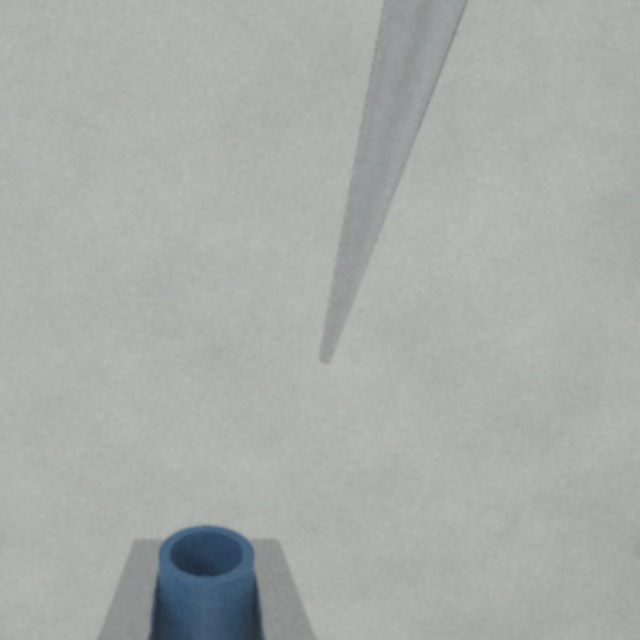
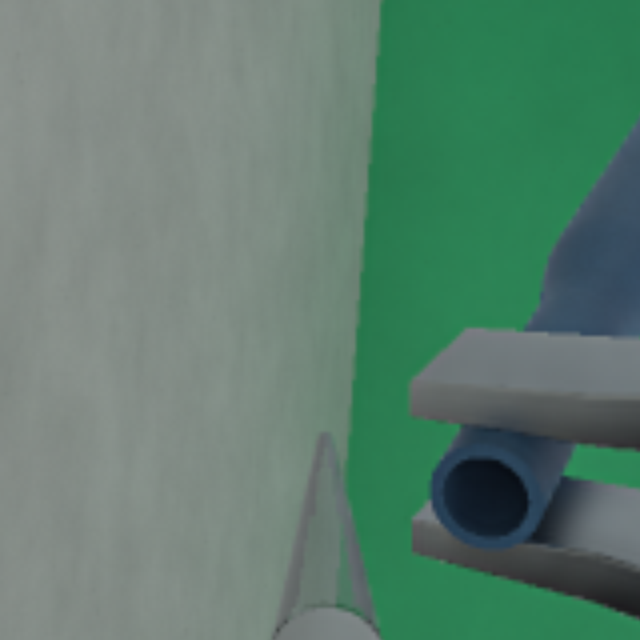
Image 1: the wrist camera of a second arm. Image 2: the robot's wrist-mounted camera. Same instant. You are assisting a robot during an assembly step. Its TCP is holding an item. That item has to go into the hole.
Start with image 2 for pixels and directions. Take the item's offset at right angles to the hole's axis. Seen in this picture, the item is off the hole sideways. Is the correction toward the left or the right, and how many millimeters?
Toward the right, 12 mm
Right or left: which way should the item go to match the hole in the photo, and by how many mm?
Right, 12 mm
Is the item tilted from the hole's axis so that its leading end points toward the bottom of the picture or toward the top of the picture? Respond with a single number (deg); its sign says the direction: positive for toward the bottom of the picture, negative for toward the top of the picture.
+6.9
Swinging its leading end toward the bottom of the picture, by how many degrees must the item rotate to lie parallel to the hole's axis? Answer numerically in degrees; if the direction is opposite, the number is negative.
-6.9
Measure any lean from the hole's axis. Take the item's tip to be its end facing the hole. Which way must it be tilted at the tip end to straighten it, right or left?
right
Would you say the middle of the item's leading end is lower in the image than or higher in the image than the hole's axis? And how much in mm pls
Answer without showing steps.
17 mm higher
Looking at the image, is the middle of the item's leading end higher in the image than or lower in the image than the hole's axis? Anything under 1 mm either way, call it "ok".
Higher
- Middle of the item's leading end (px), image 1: [324, 360]
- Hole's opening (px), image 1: [206, 553]
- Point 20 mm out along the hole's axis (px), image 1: [206, 428]
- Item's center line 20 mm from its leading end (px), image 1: [357, 243]
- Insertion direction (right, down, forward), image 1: [0.00, 0.95, 0.31]
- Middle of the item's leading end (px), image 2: [325, 440]
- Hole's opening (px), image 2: [485, 497]
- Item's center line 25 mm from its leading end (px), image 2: [325, 523]
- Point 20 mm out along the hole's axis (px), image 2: [442, 575]
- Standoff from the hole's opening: 26 mm
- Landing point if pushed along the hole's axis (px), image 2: [394, 352]
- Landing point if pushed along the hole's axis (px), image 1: [315, 509]
